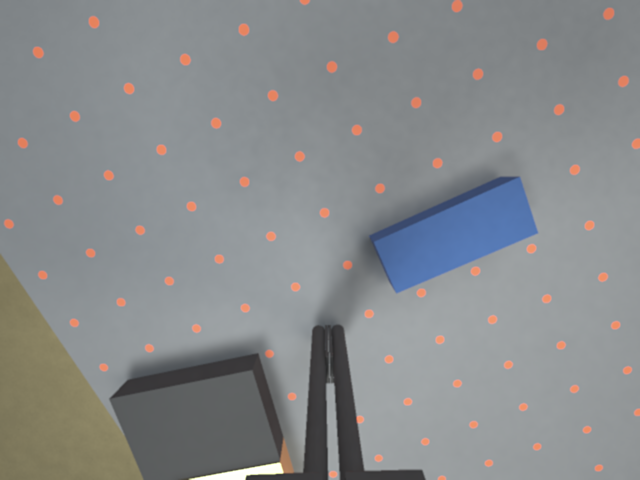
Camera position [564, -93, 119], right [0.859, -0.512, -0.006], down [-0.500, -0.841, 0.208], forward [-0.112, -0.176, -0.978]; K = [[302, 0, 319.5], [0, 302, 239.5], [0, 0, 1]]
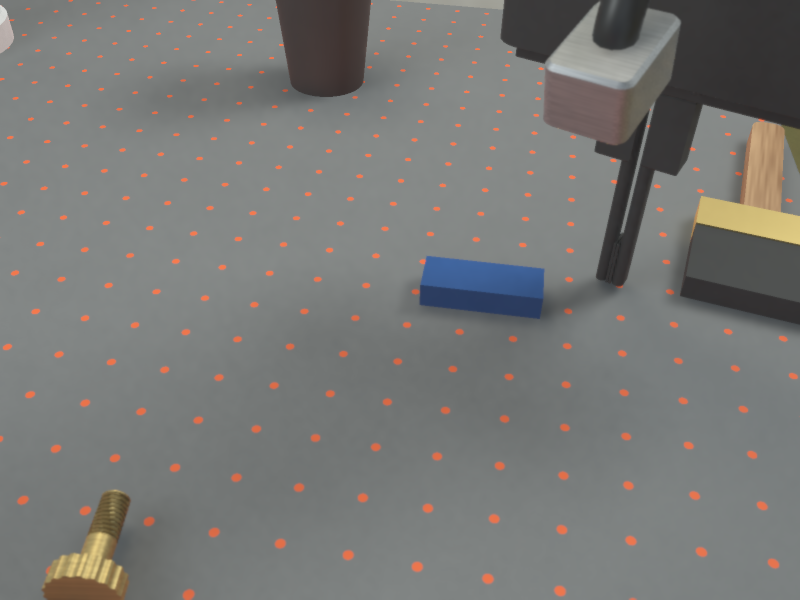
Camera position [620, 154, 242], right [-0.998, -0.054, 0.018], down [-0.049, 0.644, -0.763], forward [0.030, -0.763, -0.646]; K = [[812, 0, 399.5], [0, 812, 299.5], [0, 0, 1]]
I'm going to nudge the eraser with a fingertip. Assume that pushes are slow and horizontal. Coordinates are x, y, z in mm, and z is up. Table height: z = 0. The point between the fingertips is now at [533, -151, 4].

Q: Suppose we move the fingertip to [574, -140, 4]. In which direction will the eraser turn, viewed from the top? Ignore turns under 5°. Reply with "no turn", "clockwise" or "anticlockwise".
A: no turn
